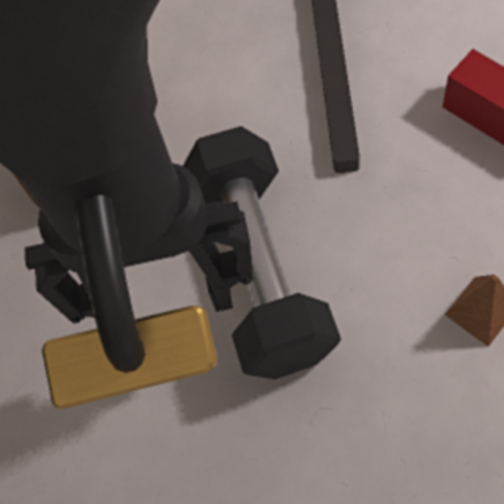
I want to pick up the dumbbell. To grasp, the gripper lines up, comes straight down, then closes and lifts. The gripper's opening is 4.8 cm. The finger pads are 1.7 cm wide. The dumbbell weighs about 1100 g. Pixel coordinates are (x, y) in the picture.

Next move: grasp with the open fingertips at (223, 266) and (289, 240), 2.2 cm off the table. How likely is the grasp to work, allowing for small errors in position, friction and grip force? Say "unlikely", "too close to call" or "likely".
likely
